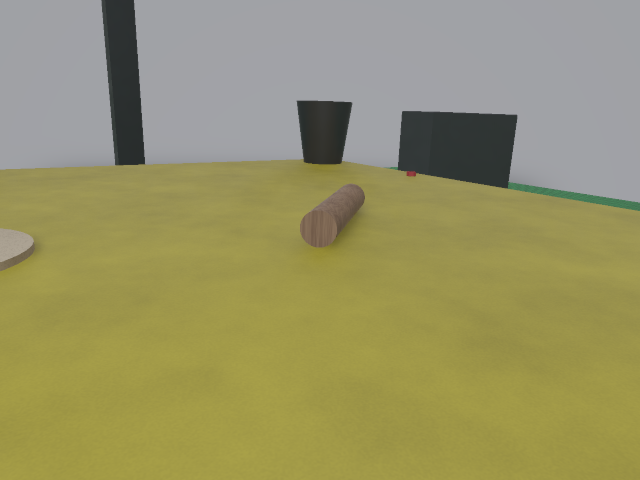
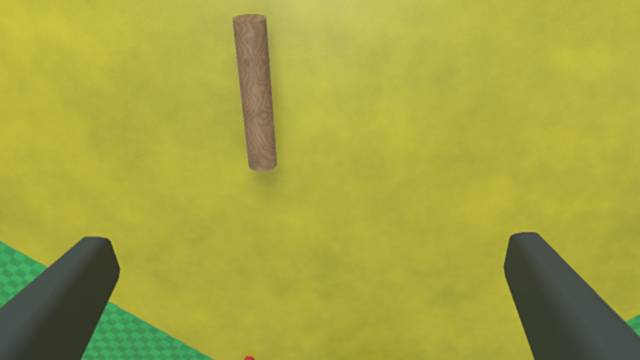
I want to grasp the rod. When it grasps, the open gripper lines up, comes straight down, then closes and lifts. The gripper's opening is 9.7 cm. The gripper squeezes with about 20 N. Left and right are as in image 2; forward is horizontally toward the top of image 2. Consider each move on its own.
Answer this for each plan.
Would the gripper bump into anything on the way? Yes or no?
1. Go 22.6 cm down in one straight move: Yes
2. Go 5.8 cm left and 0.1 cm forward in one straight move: No
